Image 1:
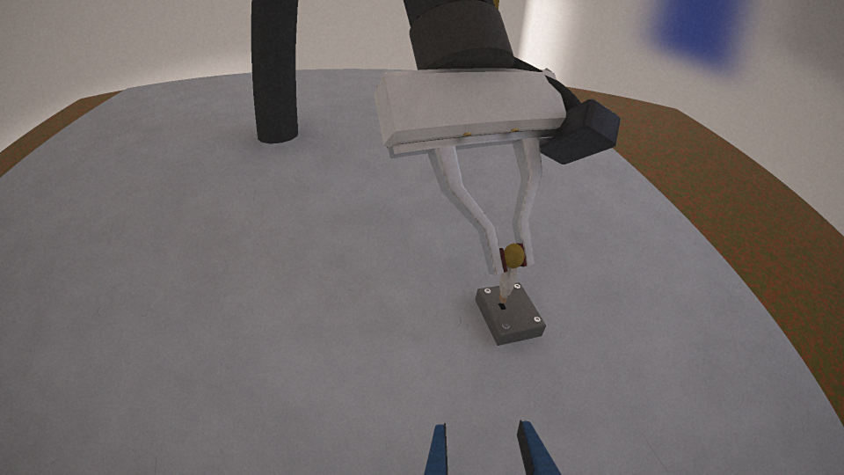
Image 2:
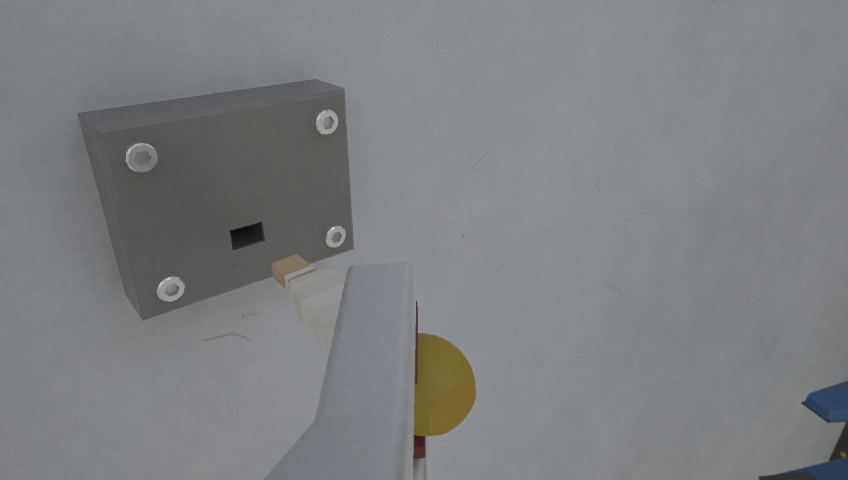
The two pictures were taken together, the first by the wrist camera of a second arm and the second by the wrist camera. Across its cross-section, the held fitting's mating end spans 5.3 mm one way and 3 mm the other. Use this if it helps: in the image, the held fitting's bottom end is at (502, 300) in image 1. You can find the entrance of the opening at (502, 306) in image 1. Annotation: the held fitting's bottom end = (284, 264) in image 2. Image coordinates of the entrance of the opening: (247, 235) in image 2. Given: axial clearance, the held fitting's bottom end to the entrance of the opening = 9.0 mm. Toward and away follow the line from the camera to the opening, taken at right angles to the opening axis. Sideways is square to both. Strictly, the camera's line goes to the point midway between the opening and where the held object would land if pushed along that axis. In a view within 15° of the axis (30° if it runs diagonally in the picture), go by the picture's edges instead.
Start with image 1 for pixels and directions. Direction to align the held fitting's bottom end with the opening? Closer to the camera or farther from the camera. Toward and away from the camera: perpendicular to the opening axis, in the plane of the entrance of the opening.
Farther
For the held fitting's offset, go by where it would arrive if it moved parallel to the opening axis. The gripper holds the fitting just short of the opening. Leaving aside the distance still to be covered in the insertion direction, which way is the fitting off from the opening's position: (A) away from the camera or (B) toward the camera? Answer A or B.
B
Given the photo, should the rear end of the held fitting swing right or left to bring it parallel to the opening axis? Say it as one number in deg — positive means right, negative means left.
1
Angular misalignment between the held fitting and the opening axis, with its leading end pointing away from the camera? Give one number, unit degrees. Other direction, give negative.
2
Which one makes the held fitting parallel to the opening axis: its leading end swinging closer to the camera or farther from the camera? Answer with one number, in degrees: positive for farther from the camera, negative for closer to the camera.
-2
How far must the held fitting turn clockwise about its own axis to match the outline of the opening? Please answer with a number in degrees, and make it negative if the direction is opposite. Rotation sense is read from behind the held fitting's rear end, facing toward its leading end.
2
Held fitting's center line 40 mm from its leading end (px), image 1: (513, 256)
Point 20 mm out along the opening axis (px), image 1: (508, 285)
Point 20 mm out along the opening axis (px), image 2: (297, 276)
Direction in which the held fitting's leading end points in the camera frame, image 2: [-0.63, -0.38, 0.67]
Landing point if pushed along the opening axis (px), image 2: (262, 247)
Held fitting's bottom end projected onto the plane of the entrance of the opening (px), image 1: (499, 309)
